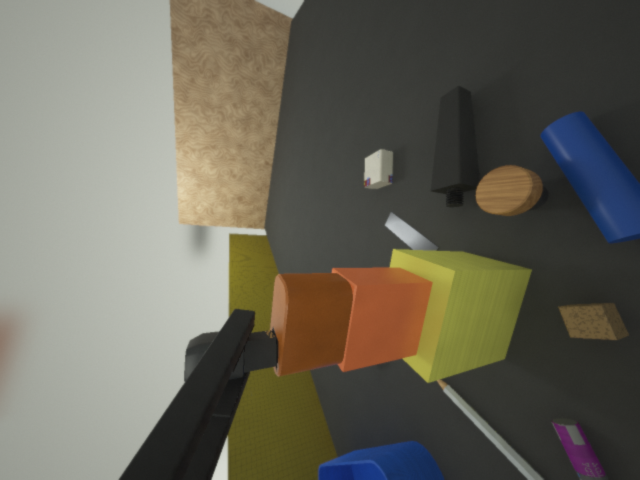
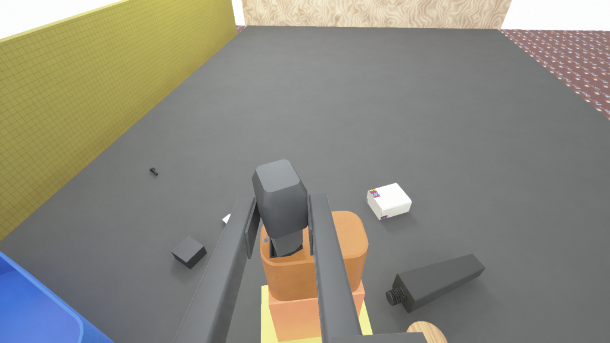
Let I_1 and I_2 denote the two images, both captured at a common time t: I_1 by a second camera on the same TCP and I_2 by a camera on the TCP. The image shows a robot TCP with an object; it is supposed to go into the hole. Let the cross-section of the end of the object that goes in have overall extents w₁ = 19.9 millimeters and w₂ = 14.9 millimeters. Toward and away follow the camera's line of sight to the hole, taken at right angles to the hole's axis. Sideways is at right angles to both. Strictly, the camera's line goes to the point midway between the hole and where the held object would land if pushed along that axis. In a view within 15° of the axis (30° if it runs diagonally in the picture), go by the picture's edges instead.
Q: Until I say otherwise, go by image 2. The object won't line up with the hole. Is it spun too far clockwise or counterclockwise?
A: It's spun 16° too far counterclockwise.

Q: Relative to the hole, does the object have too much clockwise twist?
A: No.
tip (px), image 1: (273, 346)
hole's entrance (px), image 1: (274, 346)
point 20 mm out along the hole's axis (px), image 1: (239, 351)
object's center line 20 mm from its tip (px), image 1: (238, 351)
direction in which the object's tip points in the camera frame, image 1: [0.91, 0.04, 0.41]
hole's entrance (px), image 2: (285, 238)
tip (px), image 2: (285, 237)
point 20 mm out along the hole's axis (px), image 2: (282, 213)
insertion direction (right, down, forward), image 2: [0.03, 0.75, 0.66]
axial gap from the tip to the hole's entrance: 0.6 mm
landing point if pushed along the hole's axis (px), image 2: (285, 237)
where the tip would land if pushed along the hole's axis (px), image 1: (274, 346)
